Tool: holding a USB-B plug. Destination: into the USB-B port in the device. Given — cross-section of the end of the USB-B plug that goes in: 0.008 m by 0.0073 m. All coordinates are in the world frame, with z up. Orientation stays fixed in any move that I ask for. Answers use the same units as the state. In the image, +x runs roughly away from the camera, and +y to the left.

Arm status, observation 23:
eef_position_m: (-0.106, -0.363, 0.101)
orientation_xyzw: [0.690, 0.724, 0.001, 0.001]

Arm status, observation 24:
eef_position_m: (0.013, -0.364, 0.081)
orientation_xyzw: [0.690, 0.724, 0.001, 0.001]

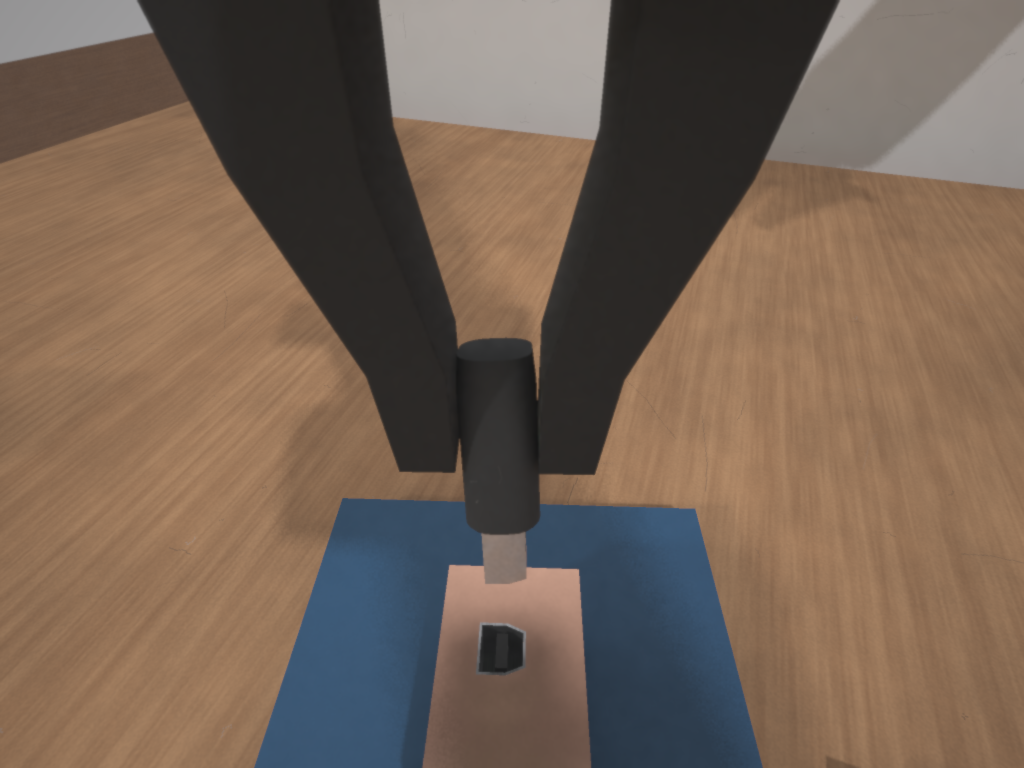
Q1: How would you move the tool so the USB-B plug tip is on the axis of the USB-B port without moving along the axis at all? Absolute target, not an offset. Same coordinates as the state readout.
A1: (0.005, -0.364, 0.081)
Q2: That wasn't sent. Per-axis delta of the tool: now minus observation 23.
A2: (0.119, -0.001, -0.020)
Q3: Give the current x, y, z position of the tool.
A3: (0.013, -0.364, 0.081)
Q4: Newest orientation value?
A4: [0.690, 0.724, 0.001, 0.001]
